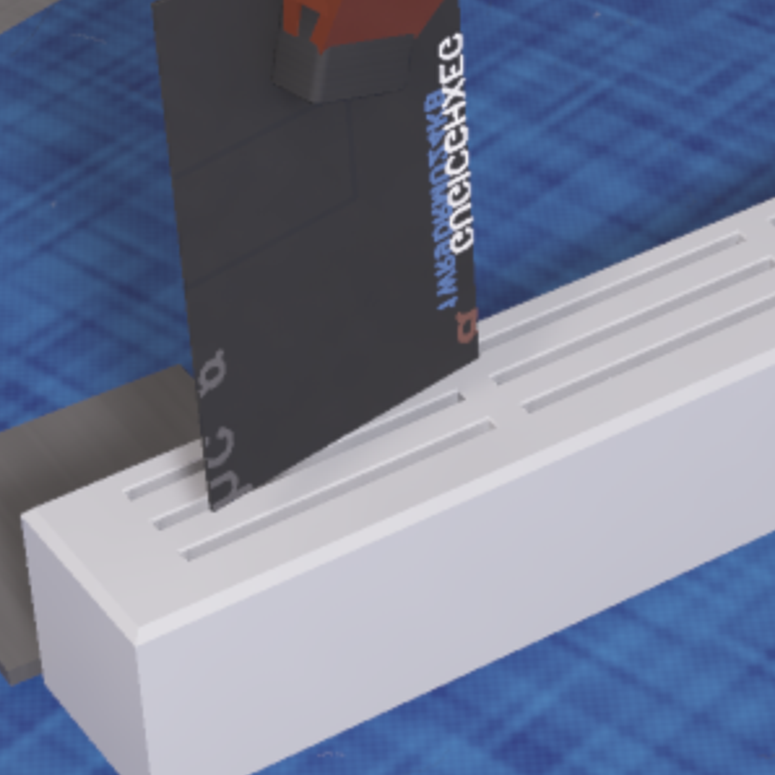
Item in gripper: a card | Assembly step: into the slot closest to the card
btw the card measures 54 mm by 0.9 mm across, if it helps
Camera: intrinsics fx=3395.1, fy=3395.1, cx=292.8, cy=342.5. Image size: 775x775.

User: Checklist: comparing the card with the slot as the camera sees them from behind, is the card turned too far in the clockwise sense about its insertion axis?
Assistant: No

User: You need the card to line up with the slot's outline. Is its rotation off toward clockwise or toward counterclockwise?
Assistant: It's off toward counterclockwise.

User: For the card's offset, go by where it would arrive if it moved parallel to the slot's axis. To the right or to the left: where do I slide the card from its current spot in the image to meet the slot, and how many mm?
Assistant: To the left, 1.5 mm

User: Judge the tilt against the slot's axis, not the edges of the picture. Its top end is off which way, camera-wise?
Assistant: Away from the camera.

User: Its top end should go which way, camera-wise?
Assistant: Toward the camera.
